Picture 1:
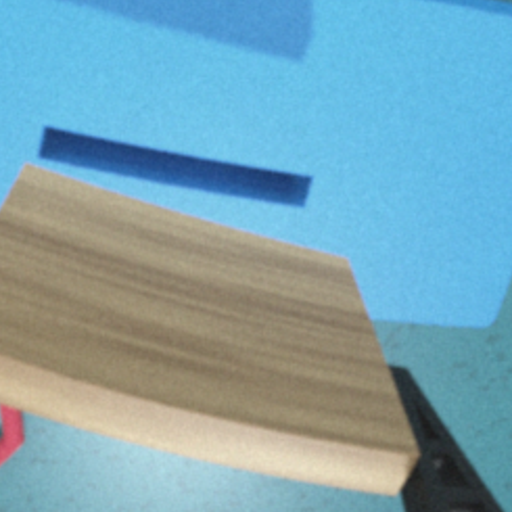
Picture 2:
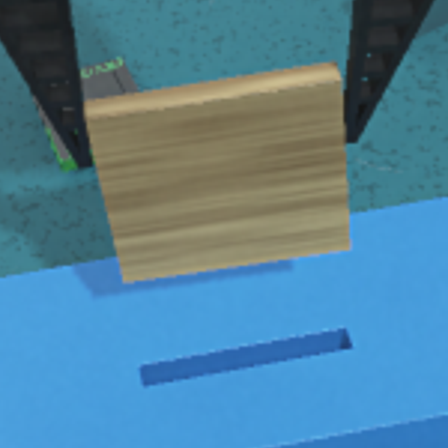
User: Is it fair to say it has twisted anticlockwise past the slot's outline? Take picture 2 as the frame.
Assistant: No
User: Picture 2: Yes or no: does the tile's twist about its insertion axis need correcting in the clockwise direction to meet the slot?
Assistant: No
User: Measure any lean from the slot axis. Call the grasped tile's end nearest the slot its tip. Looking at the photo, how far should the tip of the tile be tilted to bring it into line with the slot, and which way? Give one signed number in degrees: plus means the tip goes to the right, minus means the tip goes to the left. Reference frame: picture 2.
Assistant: -3°
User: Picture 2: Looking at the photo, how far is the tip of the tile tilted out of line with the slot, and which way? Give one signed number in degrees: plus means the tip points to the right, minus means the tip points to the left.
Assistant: 3°
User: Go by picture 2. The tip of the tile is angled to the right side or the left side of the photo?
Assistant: It is angled to the right side.
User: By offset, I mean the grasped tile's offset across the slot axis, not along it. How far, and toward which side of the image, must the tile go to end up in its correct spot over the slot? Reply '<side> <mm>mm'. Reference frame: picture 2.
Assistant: right 1mm
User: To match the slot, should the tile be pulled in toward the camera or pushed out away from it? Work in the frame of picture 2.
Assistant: Pulled in
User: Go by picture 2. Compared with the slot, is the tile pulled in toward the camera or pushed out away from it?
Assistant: Pushed out
